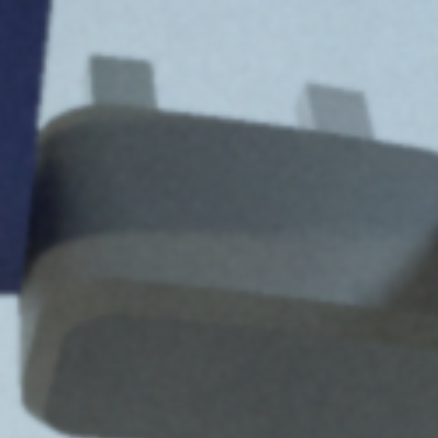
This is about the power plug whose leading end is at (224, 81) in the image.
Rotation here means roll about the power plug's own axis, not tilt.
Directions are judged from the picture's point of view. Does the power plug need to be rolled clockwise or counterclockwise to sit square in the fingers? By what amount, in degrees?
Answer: 6° counterclockwise
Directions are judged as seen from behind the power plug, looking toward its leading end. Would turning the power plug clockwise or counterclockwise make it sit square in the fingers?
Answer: Counterclockwise
